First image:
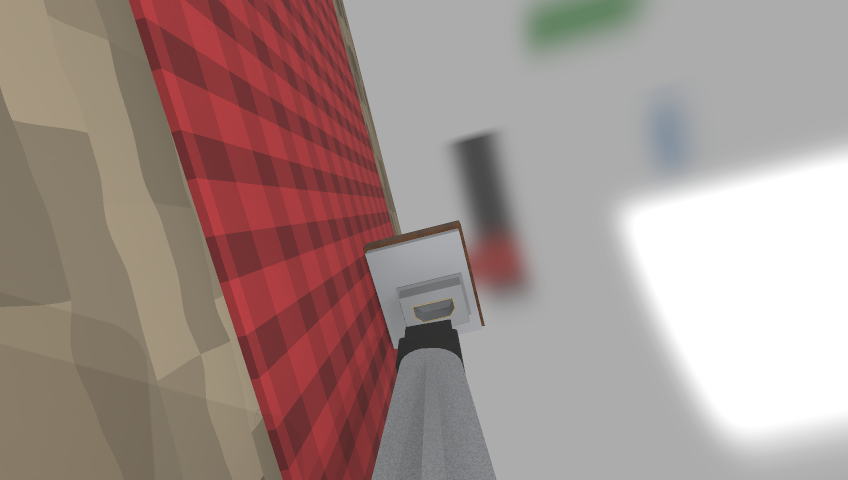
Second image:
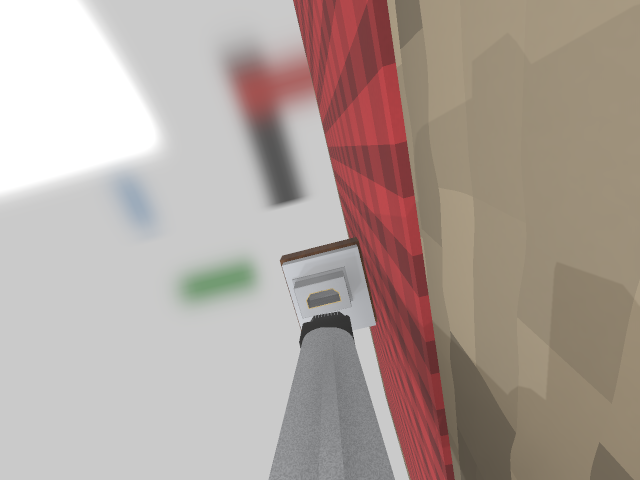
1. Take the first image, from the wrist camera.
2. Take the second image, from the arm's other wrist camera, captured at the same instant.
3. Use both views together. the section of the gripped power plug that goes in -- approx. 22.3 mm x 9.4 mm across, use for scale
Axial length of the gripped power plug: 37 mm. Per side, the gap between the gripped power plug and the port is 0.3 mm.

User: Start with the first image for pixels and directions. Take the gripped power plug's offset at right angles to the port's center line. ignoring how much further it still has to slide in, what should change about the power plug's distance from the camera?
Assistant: make it farther
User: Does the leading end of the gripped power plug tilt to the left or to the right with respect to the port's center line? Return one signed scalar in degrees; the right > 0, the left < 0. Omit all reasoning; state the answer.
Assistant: -1
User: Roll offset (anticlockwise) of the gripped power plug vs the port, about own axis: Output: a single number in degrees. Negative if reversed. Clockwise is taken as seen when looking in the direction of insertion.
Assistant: -3
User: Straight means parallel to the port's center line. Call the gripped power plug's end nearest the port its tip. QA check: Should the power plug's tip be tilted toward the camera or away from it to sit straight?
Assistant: The tip should be tilted 4° away from the camera.
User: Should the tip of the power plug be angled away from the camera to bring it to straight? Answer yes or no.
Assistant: yes
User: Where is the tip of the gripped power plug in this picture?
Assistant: (429,331)
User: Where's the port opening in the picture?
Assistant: (434,310)
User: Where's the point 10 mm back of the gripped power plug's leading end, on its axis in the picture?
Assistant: (430,343)
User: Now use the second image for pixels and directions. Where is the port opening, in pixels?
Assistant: (323,298)
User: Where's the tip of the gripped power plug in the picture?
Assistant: (327,320)
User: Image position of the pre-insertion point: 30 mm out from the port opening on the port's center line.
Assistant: (323,320)
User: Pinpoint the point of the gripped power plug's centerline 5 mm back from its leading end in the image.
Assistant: (327,324)
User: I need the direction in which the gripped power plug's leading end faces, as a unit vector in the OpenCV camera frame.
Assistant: [0.02, -0.14, 0.99]
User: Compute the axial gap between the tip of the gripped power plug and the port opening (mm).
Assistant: 27.2 mm
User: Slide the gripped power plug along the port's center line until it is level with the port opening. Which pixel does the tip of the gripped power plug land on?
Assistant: (327,300)
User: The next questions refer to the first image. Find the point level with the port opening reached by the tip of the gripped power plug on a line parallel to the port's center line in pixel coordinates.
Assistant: (429,307)
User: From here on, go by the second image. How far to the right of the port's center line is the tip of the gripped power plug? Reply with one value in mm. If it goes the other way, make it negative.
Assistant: 2.8
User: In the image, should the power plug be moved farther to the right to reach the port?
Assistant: No
